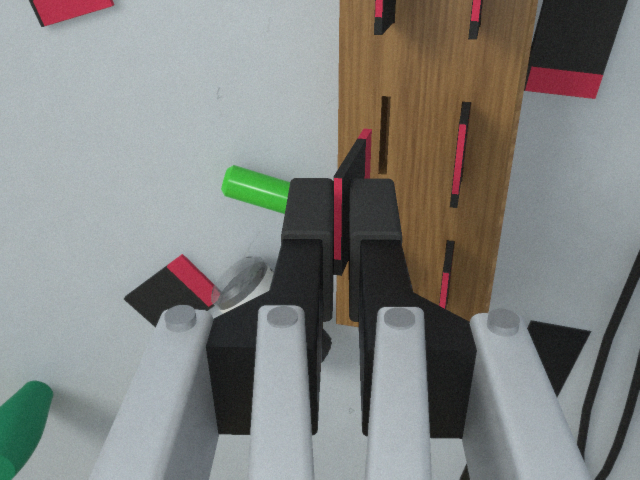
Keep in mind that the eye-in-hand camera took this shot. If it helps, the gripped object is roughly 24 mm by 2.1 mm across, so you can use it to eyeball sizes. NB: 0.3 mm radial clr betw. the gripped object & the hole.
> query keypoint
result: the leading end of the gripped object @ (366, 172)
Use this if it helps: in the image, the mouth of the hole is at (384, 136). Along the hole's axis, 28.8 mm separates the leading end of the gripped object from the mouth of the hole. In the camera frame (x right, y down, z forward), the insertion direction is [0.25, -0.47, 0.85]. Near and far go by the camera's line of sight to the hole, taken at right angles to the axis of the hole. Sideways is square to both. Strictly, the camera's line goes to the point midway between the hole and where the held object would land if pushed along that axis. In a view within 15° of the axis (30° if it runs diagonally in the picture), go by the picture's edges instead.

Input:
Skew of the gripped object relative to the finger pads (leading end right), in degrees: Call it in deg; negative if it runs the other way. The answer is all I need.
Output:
13
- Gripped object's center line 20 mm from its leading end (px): (349, 205)
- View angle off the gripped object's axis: 25°
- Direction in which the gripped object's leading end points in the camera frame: [0.25, -0.47, 0.85]
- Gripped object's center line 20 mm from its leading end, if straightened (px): (350, 205)
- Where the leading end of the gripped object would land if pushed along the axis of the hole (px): (384, 136)
